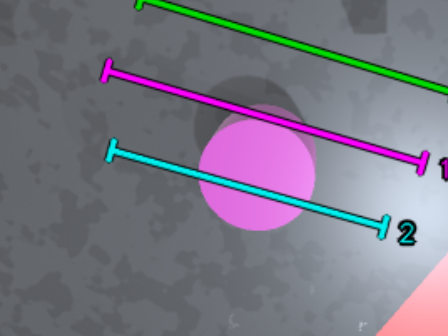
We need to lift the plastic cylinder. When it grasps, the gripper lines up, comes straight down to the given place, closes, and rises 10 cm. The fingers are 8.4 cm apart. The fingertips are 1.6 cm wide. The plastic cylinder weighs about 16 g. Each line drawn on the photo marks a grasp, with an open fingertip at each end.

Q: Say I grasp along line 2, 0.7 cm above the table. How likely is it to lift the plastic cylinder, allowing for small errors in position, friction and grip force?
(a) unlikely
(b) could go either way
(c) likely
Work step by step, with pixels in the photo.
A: Open fingertips: [111, 150] and [384, 227]
Way in: clear.
The fingers overlap it by 1.4 cm from their tips.
Width at the pads: 3.1 cm
Once gripped, the pads press on it about 5° from head-on.
Weight: about 16 g
Center of mass: [260, 165], 0.9 cm horizontally from the middle of where it's gripped
The pads can hold that.
Answer: c
